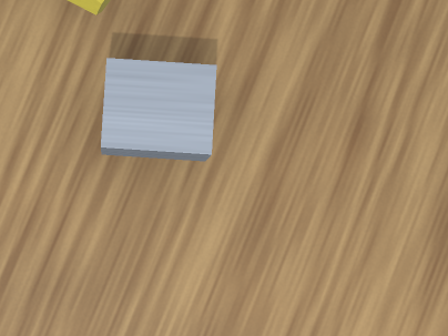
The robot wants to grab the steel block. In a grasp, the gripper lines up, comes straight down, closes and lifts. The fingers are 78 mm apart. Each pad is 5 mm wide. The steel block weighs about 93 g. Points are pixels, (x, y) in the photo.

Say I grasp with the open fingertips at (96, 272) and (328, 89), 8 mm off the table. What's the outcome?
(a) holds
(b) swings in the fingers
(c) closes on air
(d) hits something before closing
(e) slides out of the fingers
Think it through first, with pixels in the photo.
Way in: clear.
Between the pads: nothing. They close 3 mm to the side of it.
Answer: c
